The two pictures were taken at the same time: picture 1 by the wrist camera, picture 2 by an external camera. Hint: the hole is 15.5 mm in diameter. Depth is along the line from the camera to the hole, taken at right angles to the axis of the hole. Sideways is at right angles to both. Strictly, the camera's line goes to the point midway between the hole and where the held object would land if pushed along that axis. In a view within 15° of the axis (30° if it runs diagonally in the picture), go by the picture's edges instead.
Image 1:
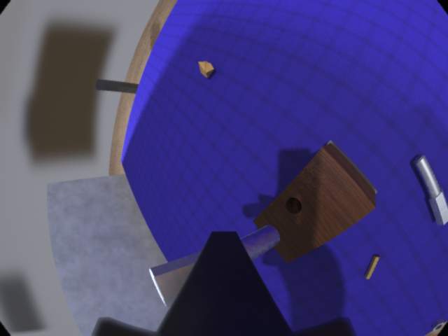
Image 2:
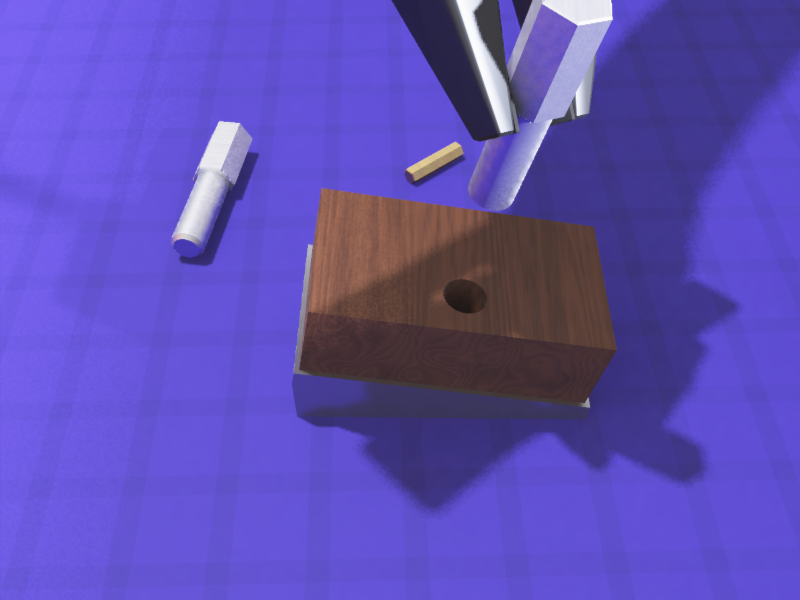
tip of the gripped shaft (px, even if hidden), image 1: (272, 234)
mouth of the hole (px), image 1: (293, 205)
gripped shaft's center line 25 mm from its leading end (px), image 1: (244, 250)
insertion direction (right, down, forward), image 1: [0.73, -0.21, 0.65]
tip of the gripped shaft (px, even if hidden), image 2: (489, 195)
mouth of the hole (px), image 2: (465, 296)
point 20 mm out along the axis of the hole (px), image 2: (479, 256)
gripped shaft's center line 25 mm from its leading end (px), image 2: (513, 140)
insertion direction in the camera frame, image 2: [-0.17, 0.64, 0.75]
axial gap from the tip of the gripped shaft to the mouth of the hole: 42.1 mm
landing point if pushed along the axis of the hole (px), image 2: (458, 284)
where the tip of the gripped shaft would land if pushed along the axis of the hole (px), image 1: (298, 208)
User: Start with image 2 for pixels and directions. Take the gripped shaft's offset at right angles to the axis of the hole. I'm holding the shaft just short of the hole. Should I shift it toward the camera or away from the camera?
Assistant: I should shift it toward the camera.
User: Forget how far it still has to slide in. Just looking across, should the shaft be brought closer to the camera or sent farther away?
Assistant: closer
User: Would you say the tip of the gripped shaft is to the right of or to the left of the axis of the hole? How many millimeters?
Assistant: left, 3.5 mm
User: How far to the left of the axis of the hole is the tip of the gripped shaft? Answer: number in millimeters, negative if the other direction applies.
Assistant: 3.5
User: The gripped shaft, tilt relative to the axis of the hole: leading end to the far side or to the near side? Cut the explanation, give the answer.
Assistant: far side
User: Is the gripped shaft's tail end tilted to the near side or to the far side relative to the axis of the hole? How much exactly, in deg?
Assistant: near side, 7°
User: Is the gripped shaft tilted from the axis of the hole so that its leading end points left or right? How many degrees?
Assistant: left, 3°
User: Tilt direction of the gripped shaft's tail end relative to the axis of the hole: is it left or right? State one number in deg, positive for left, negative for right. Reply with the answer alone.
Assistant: -3
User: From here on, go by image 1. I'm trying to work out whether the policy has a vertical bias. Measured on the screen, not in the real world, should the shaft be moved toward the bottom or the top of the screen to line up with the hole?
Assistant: Top
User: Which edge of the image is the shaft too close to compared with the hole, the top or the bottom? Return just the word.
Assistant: bottom
